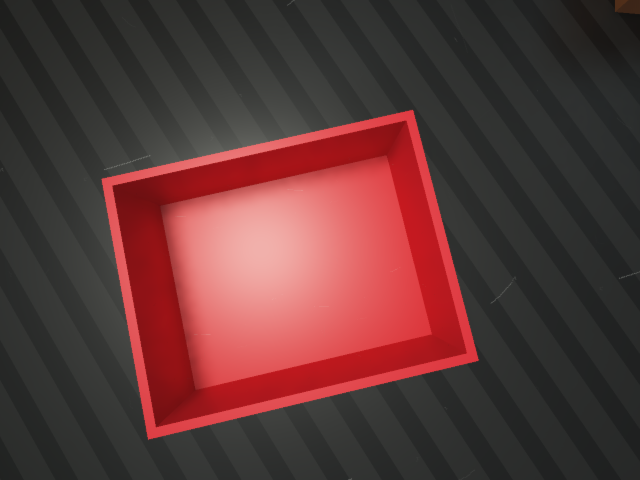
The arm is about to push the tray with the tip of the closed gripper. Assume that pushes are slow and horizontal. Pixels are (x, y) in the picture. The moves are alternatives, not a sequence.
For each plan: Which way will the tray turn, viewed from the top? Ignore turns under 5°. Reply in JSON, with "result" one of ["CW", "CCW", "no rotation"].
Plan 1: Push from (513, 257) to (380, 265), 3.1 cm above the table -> {"result": "no rotation"}
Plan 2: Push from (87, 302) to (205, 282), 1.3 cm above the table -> {"result": "no rotation"}
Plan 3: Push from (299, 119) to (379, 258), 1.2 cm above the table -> {"result": "CW"}
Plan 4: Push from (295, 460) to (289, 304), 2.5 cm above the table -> {"result": "no rotation"}
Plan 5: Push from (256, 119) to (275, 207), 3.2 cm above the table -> {"result": "no rotation"}
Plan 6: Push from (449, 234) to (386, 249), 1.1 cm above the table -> {"result": "no rotation"}
